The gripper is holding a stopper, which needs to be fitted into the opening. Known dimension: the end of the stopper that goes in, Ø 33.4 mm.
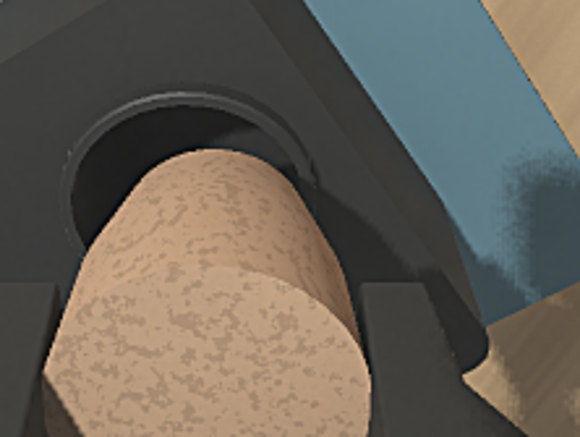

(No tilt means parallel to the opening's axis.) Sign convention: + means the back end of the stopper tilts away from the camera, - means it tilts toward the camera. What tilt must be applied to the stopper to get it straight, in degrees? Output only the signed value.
+2

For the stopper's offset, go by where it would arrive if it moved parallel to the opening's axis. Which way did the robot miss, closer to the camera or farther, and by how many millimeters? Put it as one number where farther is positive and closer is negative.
-2.4 mm

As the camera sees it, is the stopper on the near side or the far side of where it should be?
the near side

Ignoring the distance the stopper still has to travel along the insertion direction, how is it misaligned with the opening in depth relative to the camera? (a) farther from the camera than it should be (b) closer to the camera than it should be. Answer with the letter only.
b

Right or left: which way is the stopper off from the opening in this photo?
It's off to the right.

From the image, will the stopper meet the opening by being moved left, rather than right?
Yes
